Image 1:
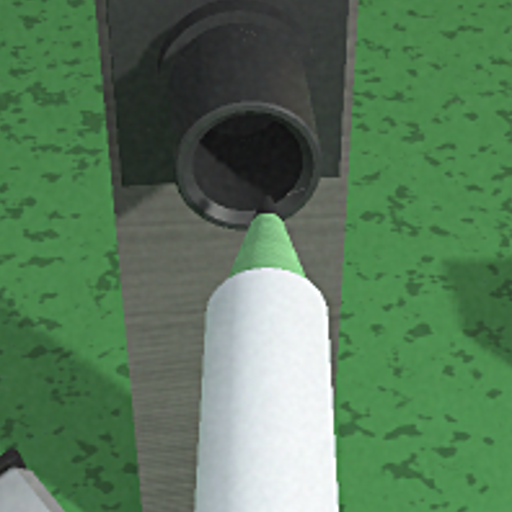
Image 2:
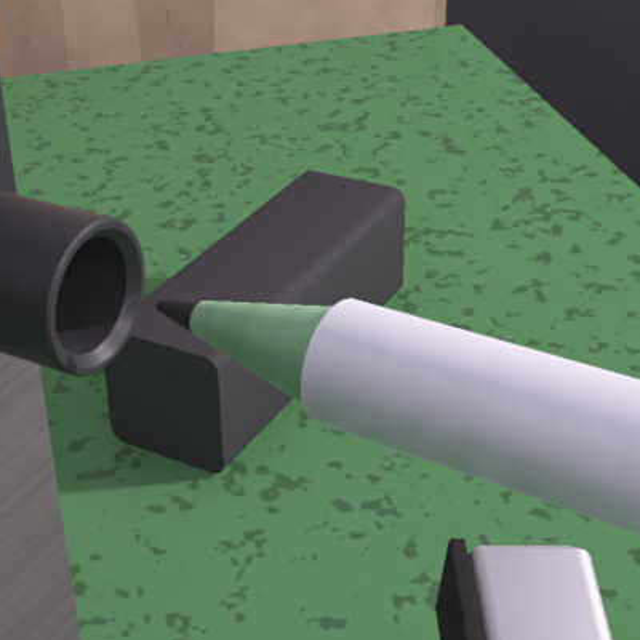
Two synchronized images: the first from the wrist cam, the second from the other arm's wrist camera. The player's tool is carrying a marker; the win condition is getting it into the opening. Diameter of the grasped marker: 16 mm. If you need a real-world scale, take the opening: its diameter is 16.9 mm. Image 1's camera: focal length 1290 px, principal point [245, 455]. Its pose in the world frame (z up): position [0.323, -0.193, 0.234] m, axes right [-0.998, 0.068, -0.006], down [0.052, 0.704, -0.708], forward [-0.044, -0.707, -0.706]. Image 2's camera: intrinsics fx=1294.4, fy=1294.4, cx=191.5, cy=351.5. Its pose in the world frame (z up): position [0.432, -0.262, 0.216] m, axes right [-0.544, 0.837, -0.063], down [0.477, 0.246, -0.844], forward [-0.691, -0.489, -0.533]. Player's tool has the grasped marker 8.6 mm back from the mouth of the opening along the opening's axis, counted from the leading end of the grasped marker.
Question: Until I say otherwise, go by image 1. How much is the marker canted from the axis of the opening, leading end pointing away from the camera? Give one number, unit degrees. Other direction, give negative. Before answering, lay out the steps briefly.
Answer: If it were straight, the marker would be seen about 34° from end-on
It's seen about 32° from end-on
Its tail end leans 34 - 32 = 2° nearer to the camera, so its leading end points further from the camera
Answer: 2

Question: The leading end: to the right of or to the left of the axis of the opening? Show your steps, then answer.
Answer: Leading end at [266, 200], opening at [248, 169]
Gap along the axis ≈ 8.6 mm
Pushed straight in, it lands at [262, 168]
Its miss has a component of 14.1 px to the right
Scale that way ≈ 6.61 px/mm
Offset = 14.1 / 6.61 = 2.1 mm
Answer: right

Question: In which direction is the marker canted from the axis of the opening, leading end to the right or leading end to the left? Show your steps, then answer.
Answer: Leading end at [266, 200]
50 mm back along its center line: [266, 429]
If it were straight, that would be at [300, 435]
The difference has a component of 32.7 px to the left
At about 8.41 px/mm, that's 32.7 / 8.41 = 3.9 mm
Its tail end leans asin(3.9 / 50) = 4° that way, so its leading end points to the right
Answer: right
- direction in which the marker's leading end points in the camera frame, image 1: [0.01, -0.69, 0.72]
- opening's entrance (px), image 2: [100, 298]
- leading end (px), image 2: [159, 305]
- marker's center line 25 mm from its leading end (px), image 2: [313, 353]
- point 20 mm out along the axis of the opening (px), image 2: [222, 333]
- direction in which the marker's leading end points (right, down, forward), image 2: [-0.79, -0.26, 0.56]
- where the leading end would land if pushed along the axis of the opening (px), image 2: [109, 291]
